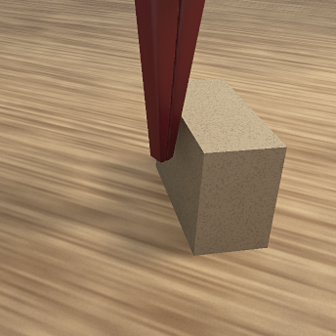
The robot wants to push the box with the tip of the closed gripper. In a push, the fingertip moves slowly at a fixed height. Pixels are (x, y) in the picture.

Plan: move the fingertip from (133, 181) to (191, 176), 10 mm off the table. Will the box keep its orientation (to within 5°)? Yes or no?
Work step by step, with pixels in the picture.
In the picture, it goes mostly right.
The center of mass is at (209, 158). Projected to the push's height, it's at (206, 186).
The push's line passes above the center of mass.
Pushing right, above the center of mass, turns it clockwise.
Answer: No
